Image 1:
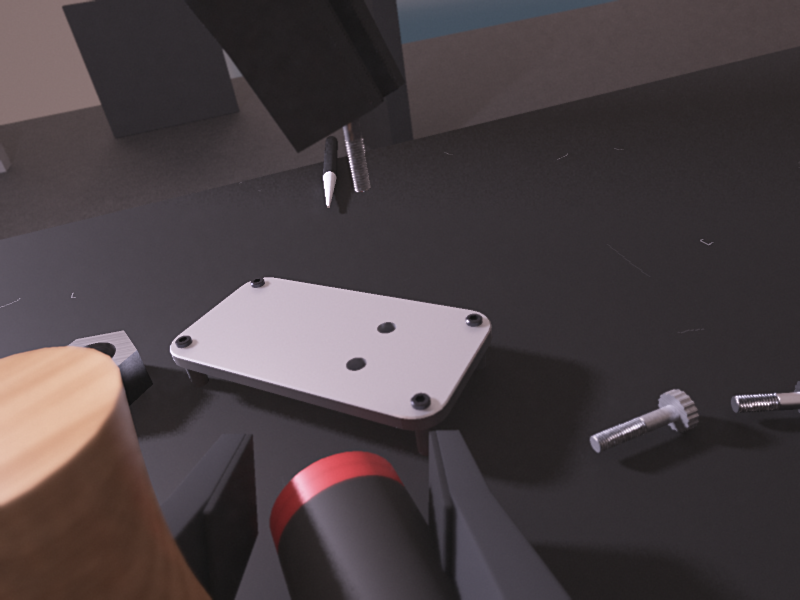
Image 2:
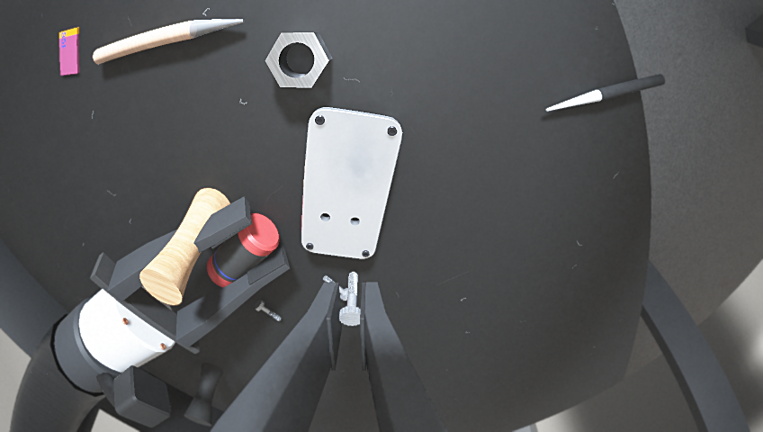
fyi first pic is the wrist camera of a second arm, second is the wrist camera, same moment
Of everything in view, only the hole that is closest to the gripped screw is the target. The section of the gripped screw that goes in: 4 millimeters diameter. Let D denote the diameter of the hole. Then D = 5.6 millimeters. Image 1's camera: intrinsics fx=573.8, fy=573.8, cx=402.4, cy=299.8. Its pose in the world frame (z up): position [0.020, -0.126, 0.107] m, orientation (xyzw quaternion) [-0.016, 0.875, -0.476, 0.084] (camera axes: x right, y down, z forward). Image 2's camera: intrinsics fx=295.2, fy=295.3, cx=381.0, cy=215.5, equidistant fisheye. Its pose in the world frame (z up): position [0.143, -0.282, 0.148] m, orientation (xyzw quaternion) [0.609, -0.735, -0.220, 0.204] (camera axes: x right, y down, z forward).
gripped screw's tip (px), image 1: [362, 189]
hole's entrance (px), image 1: [386, 327]
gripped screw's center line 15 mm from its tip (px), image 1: [351, 127]
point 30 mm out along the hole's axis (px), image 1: [369, 231]
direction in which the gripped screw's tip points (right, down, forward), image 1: [0.13, 0.84, 0.53]
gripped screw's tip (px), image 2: [353, 274]
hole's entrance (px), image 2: [355, 221]
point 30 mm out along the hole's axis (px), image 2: [352, 258]
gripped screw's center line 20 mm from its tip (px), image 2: [351, 310]
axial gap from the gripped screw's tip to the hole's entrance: 41 mm
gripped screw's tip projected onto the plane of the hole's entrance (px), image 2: [356, 221]
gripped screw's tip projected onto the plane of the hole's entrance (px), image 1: [387, 326]
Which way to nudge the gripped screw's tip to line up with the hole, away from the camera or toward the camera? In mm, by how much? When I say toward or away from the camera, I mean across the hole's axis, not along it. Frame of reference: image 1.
toward, 1 mm
